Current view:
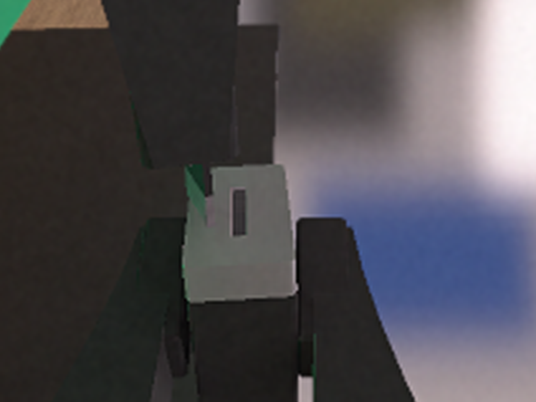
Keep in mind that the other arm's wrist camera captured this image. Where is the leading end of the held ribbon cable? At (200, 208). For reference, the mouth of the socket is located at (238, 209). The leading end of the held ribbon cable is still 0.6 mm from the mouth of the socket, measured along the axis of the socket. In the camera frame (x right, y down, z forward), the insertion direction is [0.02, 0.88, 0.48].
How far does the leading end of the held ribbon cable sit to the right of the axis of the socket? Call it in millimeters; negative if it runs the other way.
-4.7

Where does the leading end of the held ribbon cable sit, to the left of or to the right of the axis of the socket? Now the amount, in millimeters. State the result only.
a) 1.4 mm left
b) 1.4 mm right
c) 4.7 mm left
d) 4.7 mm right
c

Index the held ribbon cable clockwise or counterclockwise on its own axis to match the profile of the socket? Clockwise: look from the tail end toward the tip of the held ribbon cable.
Clockwise

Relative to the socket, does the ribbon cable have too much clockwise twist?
No.

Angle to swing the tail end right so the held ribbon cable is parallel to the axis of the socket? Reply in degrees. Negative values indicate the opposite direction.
0

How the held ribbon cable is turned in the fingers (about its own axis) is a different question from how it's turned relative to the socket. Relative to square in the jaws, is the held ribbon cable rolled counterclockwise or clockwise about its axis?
Counterclockwise
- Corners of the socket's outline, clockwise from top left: (232, 188), (244, 187), (245, 233), (232, 234)
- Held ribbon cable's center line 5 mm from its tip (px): (197, 172)
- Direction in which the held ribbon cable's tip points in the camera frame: [0.02, 0.92, 0.39]
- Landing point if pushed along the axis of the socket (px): (201, 212)
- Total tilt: 6°
